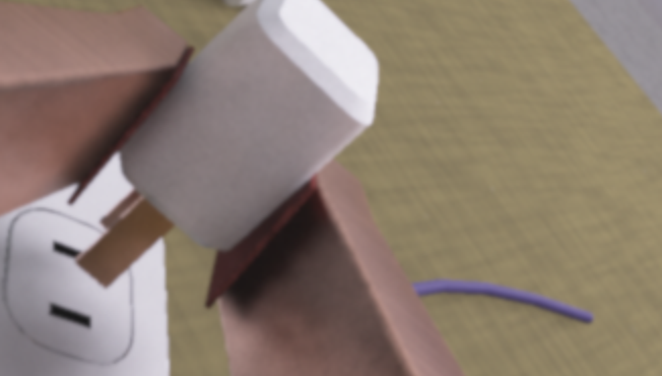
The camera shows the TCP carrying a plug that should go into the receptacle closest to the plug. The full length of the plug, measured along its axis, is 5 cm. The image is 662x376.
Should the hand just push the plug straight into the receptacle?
Not yet. Swing the plug's upper end 3° to the left and 7° nearer to the camera, pivoting on its tip. Roll it 23° anticlockwise, as seen from its upper end. Then guide it straight in.
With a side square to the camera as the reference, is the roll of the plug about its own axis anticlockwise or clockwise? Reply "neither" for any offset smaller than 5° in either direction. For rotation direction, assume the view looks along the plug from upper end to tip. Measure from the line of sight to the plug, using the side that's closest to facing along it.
Anticlockwise
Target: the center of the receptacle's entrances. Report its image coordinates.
(71, 283)
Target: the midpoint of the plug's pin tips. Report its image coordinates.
(102, 253)
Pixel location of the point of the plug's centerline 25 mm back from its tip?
(211, 151)
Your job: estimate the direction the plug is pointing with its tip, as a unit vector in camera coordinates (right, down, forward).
[-0.72, 0.65, 0.23]
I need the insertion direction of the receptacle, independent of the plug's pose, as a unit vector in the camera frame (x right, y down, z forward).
[-0.67, 0.65, 0.36]
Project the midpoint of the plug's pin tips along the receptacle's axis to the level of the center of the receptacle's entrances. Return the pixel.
(71, 285)
